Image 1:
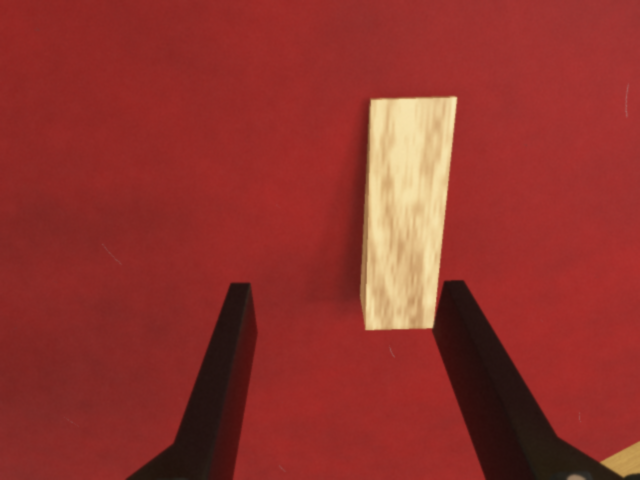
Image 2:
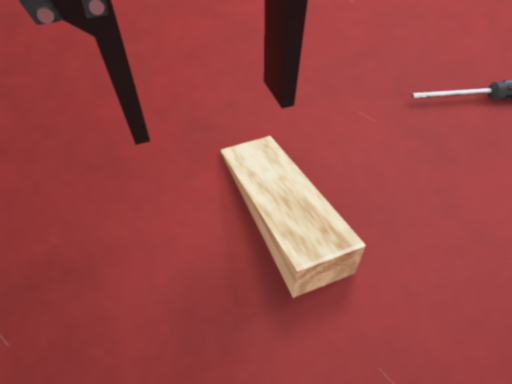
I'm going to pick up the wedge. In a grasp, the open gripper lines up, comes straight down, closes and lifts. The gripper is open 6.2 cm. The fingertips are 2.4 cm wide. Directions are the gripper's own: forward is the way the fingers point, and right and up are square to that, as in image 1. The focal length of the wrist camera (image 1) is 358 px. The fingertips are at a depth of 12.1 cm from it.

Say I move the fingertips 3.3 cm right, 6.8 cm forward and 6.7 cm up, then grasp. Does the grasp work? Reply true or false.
false

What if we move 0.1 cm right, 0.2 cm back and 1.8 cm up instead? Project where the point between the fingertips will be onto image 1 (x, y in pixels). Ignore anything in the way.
(352, 268)

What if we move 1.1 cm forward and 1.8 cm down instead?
(342, 322)
